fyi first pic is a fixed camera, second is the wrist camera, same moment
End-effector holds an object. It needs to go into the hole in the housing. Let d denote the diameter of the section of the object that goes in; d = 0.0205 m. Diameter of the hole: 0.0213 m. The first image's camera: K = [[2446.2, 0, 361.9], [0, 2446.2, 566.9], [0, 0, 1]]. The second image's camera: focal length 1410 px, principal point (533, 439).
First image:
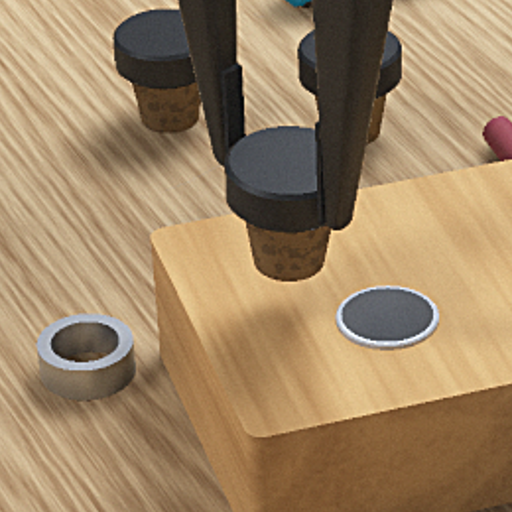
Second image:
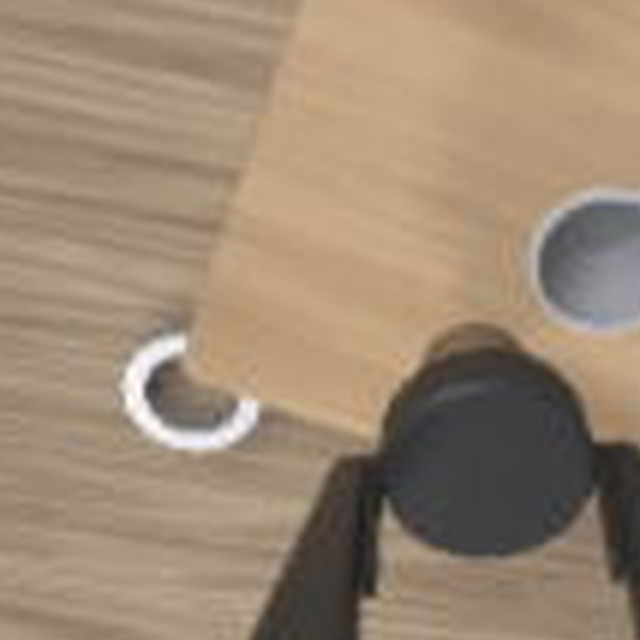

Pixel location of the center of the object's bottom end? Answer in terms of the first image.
(289, 260)
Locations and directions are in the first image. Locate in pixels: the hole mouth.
(387, 314)
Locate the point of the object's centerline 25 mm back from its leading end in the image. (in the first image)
(289, 168)
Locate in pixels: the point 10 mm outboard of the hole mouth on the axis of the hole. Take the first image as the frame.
(387, 278)
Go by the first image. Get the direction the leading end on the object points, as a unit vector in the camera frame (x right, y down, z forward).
[-0.02, 0.72, 0.69]
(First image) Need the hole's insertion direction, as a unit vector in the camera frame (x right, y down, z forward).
[0.01, 0.75, 0.66]
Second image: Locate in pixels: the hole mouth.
(607, 265)
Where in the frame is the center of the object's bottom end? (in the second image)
(474, 371)
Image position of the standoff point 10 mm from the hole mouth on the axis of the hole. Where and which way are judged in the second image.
(615, 296)
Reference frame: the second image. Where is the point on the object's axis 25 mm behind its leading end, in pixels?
(488, 467)
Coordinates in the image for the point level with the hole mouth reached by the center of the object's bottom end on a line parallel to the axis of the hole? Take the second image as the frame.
(472, 337)
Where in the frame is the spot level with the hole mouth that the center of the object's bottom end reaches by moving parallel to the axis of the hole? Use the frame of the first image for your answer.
(290, 297)
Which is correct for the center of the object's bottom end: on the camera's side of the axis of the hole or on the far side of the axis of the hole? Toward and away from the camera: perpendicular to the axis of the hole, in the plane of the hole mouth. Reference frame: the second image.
Far side
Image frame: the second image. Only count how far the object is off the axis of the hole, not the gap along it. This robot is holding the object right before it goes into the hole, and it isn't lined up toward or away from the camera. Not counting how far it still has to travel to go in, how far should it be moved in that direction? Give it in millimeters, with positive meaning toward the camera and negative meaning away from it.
+9 mm
